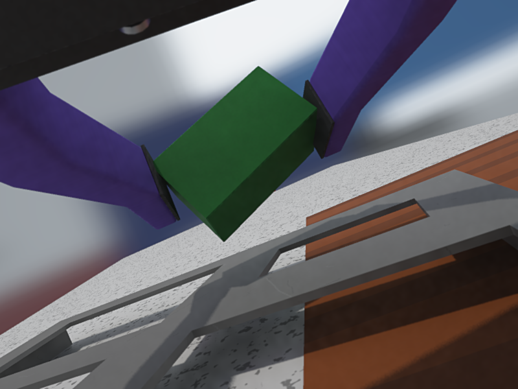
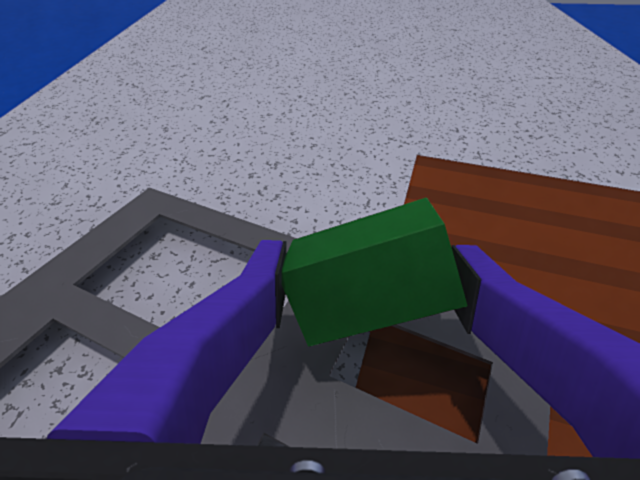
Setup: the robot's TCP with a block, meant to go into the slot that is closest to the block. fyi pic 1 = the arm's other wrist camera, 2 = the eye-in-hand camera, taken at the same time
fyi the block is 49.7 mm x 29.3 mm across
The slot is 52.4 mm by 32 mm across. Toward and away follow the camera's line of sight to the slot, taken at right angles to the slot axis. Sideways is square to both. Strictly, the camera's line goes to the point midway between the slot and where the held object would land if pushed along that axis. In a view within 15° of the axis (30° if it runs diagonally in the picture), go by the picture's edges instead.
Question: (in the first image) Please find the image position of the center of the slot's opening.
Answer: (341, 235)
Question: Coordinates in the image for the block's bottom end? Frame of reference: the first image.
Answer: (268, 180)
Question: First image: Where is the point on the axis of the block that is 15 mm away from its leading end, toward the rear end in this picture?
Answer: (237, 154)
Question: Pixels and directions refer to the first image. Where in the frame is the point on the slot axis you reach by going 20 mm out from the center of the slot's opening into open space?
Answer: (316, 179)
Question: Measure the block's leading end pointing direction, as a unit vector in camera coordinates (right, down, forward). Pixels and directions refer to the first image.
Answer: [0.72, 0.62, -0.32]
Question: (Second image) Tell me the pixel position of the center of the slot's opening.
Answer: (411, 368)
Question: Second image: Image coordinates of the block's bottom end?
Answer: (381, 304)
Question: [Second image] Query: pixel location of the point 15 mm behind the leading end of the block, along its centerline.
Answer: (368, 265)
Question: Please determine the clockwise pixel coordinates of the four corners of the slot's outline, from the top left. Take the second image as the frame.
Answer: (361, 310), (493, 362), (478, 444), (328, 375)
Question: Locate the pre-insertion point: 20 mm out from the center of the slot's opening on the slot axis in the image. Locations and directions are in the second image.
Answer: (422, 338)
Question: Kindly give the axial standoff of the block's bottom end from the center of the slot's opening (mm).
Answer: 26.0
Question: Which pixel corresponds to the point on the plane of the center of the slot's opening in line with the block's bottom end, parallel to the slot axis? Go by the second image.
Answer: (373, 346)
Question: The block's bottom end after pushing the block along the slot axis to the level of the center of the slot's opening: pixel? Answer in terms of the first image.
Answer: (298, 249)
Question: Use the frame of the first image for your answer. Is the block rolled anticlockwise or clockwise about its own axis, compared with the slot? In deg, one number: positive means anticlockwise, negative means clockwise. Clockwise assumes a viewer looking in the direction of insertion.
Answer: 25
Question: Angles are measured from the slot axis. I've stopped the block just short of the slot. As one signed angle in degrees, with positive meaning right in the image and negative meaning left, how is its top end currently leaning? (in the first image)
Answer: -26°
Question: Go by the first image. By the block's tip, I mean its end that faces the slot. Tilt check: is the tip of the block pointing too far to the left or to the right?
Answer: right
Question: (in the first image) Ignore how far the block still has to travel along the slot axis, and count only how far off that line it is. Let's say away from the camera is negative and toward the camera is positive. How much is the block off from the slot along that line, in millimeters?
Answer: -5.7 mm
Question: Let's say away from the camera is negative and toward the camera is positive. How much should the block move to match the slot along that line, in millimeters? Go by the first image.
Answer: +5.7 mm
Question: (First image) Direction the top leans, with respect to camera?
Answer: Away from the camera.
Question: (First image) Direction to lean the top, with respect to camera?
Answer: Toward the camera.
